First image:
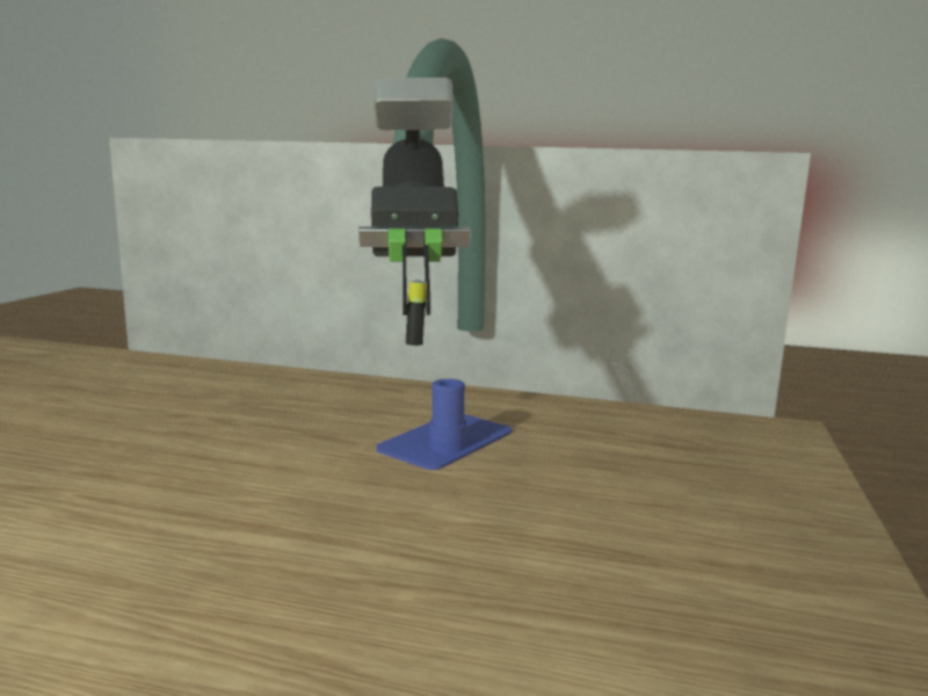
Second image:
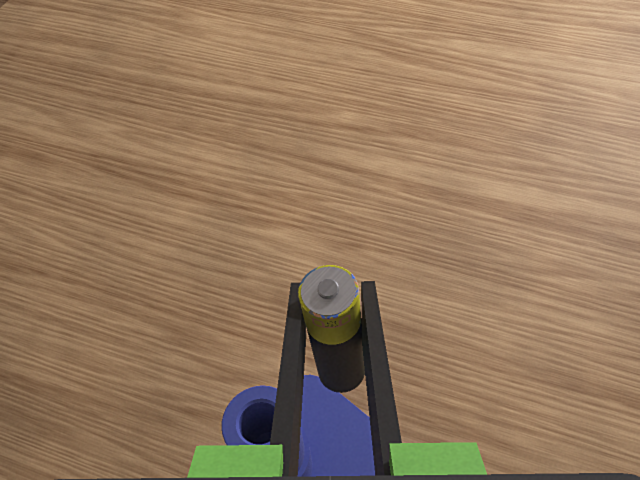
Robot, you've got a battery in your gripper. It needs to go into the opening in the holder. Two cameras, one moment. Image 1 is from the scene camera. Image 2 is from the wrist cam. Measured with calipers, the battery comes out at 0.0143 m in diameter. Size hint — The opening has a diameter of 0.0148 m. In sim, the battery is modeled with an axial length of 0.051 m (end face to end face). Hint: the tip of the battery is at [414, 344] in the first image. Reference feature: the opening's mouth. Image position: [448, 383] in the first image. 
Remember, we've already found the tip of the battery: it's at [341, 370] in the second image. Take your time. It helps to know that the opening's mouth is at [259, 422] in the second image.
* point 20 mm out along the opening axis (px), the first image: [449, 359]
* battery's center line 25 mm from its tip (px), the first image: [416, 313]
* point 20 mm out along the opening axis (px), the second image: [252, 400]
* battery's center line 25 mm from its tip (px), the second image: [335, 335]
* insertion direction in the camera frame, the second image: [0.04, 0.58, 0.81]
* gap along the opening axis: 33.4 mm
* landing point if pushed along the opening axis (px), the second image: [342, 409]
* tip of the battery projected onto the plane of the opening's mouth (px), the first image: [413, 384]
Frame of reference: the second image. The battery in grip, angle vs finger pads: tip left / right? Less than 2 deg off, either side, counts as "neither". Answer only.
right
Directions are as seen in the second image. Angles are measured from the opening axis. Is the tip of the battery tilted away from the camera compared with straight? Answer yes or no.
yes
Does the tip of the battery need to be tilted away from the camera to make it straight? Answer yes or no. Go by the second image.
no
